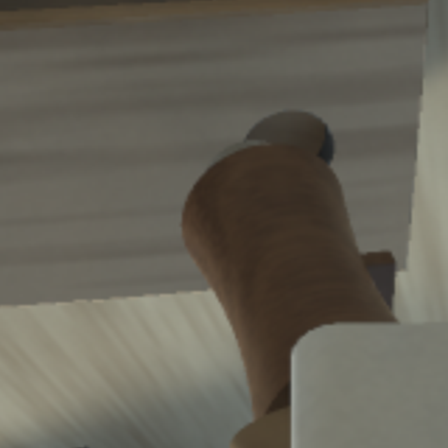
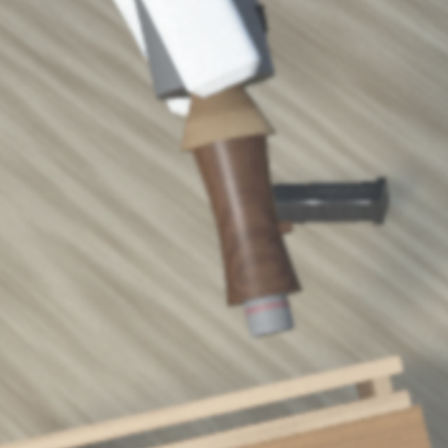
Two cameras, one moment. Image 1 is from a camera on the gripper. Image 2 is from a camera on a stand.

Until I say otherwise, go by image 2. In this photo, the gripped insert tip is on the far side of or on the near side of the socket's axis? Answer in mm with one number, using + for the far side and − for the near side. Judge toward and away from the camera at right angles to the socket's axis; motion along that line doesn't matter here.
+2.3
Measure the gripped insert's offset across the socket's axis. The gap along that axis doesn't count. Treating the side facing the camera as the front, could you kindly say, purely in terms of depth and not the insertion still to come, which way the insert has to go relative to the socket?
Toward the front
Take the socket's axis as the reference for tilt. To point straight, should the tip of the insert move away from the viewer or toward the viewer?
away
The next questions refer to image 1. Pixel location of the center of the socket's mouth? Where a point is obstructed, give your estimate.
[287, 152]
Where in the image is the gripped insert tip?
[247, 179]
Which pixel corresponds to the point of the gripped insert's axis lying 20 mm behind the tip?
[305, 311]
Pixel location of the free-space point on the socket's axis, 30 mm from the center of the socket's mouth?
[374, 352]
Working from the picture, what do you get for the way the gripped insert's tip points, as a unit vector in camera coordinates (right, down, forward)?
[-0.23, -0.34, 0.91]
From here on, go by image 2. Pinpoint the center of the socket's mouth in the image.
[317, 373]
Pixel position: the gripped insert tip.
[273, 333]
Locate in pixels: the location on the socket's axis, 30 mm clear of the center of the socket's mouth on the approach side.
[276, 207]
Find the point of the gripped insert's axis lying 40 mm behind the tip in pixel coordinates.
[221, 110]
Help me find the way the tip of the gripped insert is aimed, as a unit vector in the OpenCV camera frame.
[0.21, 0.97, 0.06]
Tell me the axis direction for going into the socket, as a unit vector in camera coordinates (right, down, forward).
[0.22, 0.97, 0.09]
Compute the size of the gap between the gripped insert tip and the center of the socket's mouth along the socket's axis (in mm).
8.7 mm
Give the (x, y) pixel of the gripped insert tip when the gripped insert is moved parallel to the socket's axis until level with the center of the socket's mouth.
[284, 381]
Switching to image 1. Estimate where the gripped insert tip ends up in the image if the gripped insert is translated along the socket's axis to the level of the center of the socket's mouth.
[228, 128]
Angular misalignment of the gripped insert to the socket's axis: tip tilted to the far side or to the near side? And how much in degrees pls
far side, 1°
